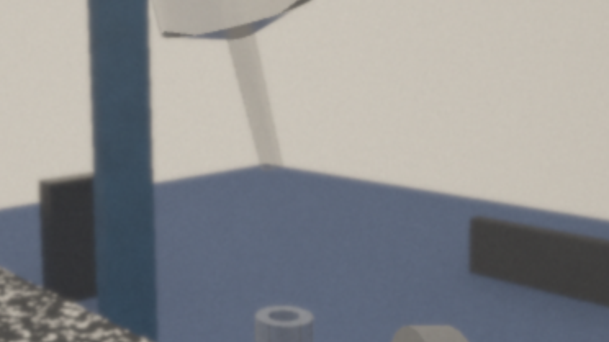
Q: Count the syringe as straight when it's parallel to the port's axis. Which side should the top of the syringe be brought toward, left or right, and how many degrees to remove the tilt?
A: Right, 12.1°

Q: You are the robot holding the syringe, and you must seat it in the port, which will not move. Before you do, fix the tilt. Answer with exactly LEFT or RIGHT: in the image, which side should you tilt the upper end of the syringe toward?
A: RIGHT

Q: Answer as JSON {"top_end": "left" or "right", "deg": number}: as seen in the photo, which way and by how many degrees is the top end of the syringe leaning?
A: {"top_end": "left", "deg": 12.1}

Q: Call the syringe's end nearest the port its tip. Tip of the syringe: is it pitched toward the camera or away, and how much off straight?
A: Away, 8.2°

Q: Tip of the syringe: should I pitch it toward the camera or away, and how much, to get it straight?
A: Toward, 8.2°

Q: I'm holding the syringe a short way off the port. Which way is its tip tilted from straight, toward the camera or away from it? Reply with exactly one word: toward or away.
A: away

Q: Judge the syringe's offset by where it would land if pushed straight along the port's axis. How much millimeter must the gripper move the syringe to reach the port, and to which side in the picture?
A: 2 mm to the right

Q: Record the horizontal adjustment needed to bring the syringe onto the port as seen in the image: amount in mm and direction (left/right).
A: 2 mm right

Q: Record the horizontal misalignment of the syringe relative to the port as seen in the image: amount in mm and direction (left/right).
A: 2 mm left
